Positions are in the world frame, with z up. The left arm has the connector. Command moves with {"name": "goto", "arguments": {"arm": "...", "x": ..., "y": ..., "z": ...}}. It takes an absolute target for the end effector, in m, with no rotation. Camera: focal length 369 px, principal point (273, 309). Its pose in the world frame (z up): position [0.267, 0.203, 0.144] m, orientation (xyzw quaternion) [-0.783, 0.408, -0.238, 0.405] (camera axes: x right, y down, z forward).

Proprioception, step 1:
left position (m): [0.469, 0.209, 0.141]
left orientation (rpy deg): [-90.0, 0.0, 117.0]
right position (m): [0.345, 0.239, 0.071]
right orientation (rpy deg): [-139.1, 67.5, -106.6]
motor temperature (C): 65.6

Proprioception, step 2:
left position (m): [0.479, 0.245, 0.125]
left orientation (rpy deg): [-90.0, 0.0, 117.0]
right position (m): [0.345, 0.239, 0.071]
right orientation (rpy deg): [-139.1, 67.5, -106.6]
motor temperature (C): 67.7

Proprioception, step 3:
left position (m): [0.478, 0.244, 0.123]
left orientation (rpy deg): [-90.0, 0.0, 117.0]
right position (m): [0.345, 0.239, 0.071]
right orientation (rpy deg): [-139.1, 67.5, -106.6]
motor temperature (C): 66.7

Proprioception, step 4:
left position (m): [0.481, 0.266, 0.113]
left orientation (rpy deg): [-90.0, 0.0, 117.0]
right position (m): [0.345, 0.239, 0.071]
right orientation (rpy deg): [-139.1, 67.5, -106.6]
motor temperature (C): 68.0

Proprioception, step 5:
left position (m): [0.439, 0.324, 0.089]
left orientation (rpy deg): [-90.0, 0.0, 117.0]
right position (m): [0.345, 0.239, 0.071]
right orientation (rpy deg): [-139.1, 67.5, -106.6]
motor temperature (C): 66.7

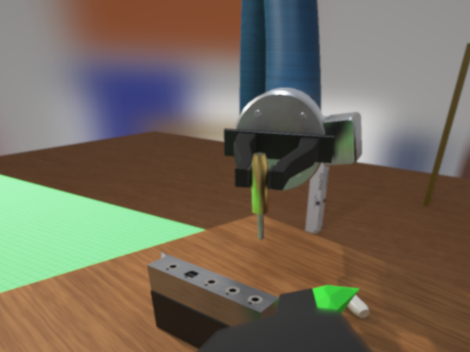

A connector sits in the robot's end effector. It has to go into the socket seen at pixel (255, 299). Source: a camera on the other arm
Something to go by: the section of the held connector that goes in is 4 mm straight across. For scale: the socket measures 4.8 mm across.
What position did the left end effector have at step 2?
[0.479, 0.245, 0.125]
